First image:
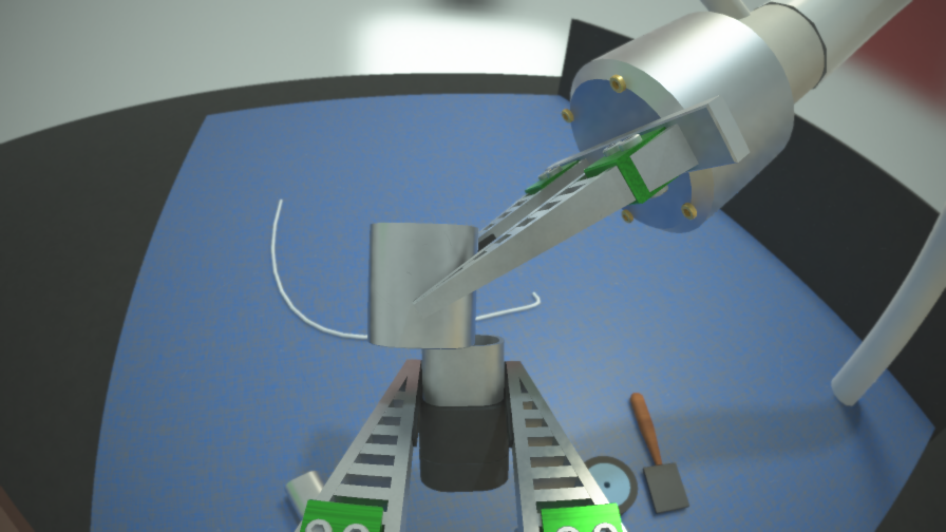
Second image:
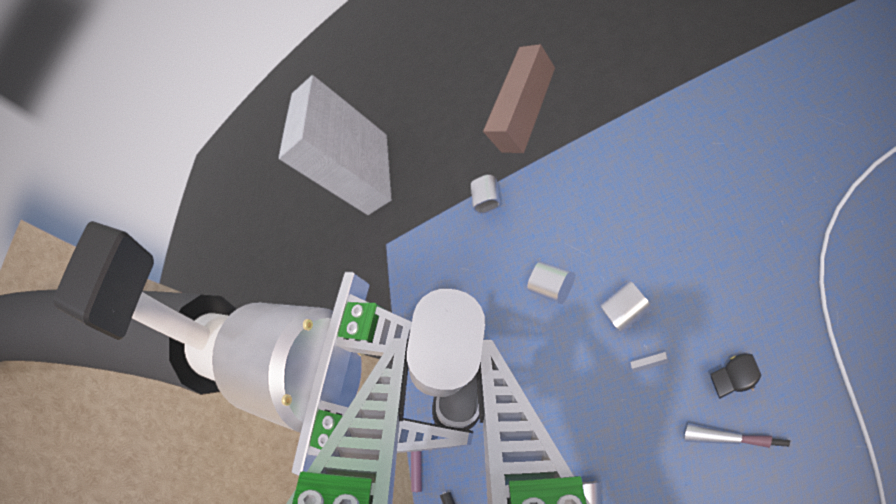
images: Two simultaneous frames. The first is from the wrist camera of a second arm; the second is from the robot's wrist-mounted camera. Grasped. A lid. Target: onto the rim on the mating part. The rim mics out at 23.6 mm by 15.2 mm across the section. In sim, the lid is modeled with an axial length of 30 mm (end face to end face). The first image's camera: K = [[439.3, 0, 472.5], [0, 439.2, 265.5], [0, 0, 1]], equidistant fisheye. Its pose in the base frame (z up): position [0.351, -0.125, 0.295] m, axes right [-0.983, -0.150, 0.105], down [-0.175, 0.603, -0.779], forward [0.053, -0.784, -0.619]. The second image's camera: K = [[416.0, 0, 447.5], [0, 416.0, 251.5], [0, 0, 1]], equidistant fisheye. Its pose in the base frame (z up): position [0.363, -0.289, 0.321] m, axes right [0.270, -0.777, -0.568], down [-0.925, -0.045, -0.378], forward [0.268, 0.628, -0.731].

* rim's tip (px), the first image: (462, 340)
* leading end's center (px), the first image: (421, 342)
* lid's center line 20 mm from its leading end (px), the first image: (422, 266)
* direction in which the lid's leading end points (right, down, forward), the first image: [-0.03, 1.00, 0.00]
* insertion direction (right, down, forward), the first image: [0.01, 1.00, 0.06]
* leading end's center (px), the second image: (440, 355)
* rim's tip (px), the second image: (460, 392)
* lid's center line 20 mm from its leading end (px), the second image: (444, 345)
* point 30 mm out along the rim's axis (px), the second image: (465, 378)
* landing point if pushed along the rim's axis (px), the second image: (440, 356)
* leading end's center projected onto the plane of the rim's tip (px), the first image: (421, 347)
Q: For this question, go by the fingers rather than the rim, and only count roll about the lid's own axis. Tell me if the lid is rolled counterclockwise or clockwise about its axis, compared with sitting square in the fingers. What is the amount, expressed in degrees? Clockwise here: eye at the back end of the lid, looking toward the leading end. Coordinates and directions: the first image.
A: 7° clockwise
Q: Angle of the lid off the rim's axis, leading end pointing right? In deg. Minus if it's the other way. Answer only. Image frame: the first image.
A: -2
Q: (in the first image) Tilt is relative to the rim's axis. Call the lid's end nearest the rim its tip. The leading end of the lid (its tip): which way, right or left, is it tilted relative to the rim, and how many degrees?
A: Left, 2°
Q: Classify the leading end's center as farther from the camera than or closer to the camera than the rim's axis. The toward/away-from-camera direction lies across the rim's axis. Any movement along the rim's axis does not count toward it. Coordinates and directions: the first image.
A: closer
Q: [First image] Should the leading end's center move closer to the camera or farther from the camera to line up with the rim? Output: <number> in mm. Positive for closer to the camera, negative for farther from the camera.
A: -8.3
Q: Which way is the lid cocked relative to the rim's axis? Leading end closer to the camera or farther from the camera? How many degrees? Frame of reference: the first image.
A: 3° closer
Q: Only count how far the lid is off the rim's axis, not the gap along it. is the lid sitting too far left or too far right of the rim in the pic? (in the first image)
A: too far left
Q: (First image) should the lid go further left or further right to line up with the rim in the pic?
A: further right
